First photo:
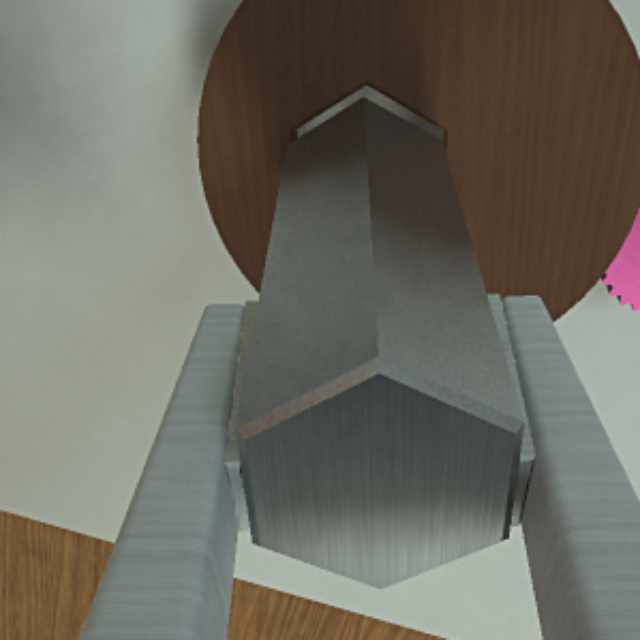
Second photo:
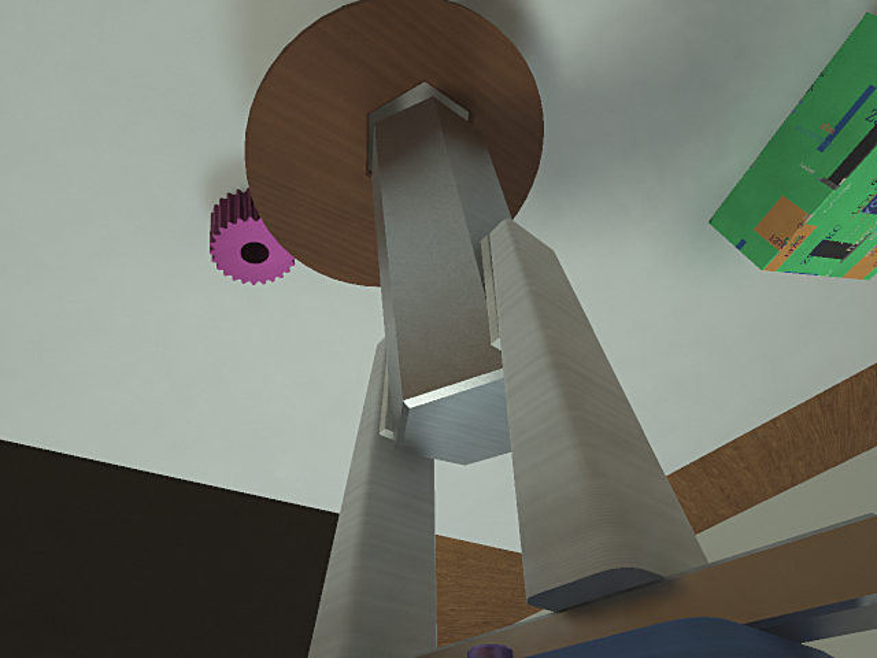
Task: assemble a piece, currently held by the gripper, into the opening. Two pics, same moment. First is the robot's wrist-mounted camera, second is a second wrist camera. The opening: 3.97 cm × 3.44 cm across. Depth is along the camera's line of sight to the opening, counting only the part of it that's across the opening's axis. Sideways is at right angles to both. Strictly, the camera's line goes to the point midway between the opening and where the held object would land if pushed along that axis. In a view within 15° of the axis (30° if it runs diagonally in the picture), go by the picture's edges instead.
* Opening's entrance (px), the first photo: [368, 174]
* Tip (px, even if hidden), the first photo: [364, 183]
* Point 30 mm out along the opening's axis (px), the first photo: [349, 218]
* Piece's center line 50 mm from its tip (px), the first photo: [370, 290]
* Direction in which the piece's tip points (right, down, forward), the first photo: [0.00, -0.59, 0.81]
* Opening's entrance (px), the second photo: [419, 144]
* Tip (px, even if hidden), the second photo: [424, 153]
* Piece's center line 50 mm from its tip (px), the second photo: [446, 257]
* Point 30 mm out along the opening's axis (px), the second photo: [445, 191]
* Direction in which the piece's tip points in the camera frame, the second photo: [-0.13, -0.78, 0.61]
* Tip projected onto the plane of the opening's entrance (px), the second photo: [419, 144]
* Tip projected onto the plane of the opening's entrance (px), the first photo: [368, 174]
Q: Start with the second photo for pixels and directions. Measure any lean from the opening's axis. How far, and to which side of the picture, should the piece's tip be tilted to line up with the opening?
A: 9° to the left
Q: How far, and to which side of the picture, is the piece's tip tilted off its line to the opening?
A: 9° to the right
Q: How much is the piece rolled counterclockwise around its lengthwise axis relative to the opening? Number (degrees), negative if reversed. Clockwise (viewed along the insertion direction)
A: -1
